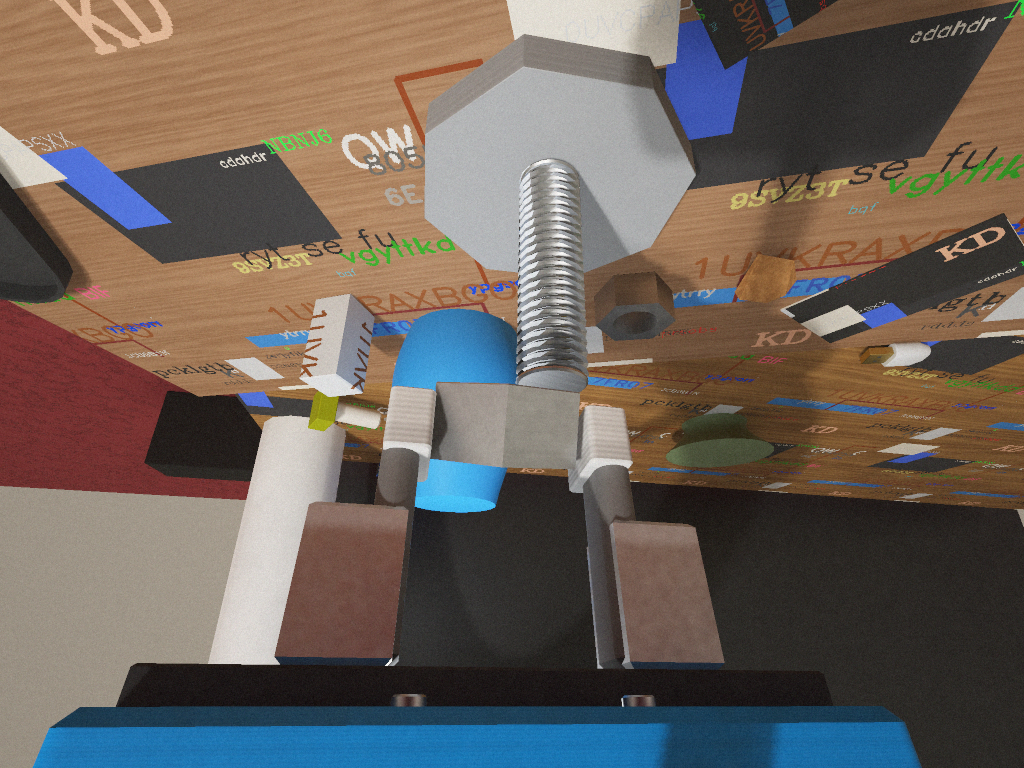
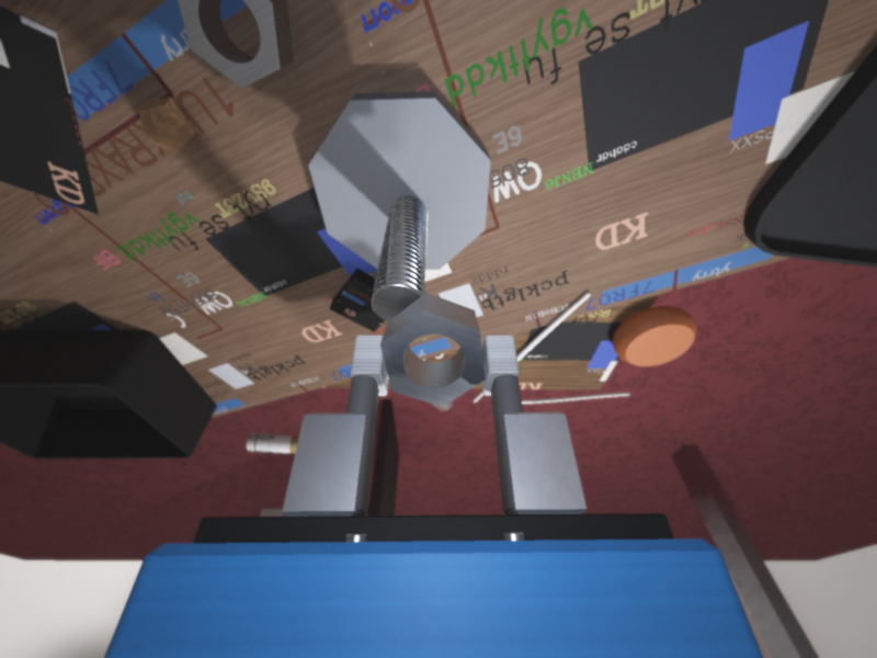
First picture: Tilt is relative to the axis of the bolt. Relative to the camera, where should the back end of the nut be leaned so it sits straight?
Toward the camera

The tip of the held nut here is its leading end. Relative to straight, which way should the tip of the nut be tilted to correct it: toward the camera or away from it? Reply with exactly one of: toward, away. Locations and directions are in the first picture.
away

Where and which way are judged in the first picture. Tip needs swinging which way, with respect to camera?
Away from the camera.

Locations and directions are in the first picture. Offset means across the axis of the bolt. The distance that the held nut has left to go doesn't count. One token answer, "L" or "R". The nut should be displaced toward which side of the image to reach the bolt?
R

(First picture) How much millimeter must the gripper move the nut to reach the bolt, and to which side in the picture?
11.1 mm to the right

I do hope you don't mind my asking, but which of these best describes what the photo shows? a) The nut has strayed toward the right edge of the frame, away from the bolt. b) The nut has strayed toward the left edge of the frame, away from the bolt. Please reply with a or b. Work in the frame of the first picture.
b

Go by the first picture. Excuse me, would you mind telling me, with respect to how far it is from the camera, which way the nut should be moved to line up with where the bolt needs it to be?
Farther from the camera

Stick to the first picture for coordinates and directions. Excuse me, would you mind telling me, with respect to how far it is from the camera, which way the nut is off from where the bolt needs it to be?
Too near the camera

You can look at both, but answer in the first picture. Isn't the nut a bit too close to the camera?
Yes

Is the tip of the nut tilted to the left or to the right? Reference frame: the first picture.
The tip is tilted to the right.

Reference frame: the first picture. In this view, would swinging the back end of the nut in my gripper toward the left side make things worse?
Yes

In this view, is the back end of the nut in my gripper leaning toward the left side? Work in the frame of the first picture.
Yes
